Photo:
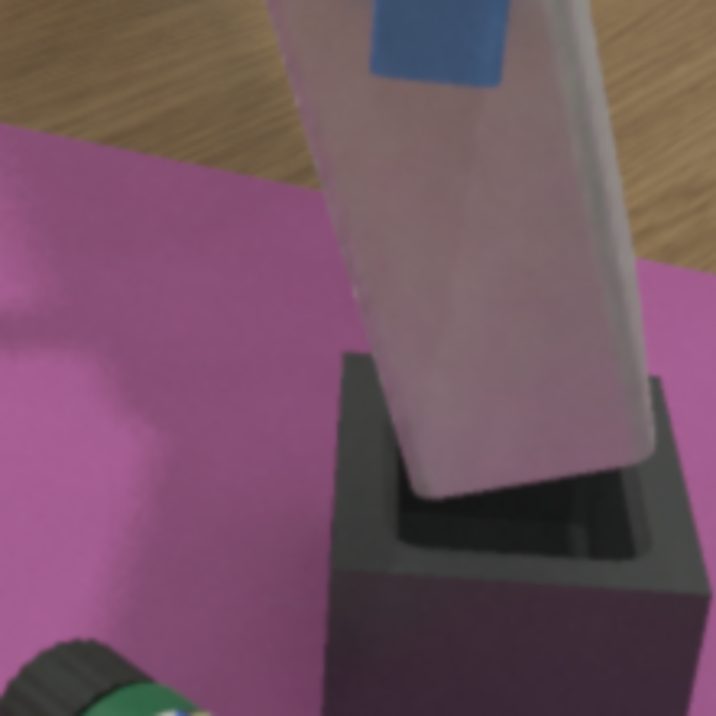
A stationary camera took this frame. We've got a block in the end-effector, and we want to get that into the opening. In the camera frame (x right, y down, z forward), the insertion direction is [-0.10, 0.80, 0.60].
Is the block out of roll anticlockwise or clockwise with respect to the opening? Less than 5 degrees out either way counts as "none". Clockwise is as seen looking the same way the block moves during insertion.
none

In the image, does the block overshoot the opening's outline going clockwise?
Yes.

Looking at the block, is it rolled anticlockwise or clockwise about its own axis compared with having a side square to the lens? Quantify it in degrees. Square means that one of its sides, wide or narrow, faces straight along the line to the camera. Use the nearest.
7 degrees clockwise

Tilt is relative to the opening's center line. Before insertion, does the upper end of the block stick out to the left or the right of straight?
left

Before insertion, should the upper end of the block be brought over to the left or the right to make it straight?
right

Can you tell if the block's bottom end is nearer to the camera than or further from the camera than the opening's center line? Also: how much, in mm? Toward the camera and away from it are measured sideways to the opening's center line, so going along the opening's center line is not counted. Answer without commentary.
8.1 mm nearer

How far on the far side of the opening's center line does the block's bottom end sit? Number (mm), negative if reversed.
-8.1

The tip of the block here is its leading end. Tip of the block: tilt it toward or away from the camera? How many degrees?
Toward, 12°

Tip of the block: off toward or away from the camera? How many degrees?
Away, 12°
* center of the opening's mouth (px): (512, 462)
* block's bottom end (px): (529, 373)
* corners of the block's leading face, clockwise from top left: (417, 296), (635, 255), (657, 460), (412, 502)
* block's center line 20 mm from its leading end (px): (500, 249)
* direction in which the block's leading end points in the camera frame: [0.21, 0.66, 0.72]
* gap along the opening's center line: 18.4 mm
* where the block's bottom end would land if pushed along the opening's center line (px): (514, 490)
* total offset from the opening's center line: 8.1 mm
